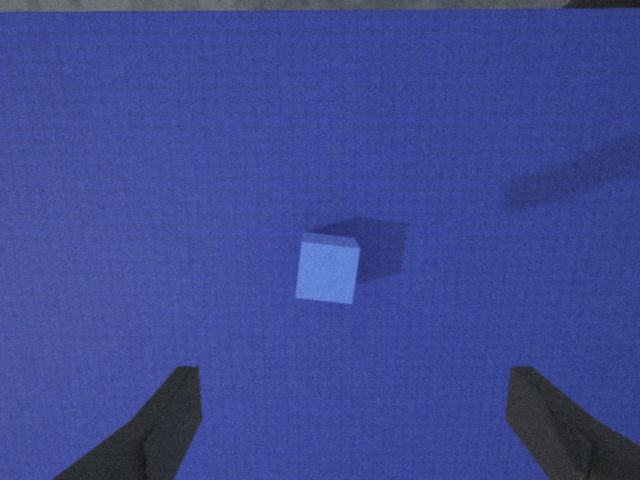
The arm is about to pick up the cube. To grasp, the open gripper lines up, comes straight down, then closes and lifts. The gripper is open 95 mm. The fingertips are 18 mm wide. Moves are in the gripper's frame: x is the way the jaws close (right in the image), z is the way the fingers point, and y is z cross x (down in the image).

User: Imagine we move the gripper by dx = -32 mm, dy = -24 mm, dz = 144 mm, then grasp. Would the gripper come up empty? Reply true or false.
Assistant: true

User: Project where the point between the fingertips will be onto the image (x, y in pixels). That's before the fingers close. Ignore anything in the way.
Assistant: (289, 235)

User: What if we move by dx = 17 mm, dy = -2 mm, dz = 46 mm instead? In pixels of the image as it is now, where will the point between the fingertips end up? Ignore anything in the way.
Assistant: (384, 325)

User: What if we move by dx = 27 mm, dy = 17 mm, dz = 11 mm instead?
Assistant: (426, 419)

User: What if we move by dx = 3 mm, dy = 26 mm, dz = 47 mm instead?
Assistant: (351, 381)

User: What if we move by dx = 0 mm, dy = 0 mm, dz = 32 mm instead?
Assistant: (346, 344)
